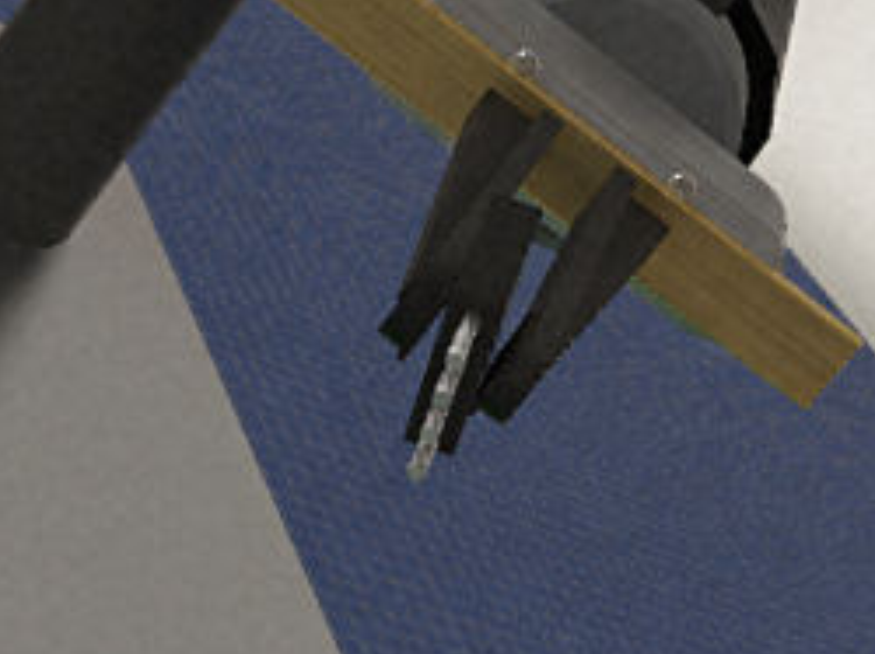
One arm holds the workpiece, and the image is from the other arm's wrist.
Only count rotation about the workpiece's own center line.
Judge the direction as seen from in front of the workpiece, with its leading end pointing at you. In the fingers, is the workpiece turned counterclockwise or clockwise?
counterclockwise

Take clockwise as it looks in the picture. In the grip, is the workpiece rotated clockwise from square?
no

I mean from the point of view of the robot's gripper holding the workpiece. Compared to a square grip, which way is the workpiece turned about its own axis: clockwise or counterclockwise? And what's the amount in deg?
17° clockwise
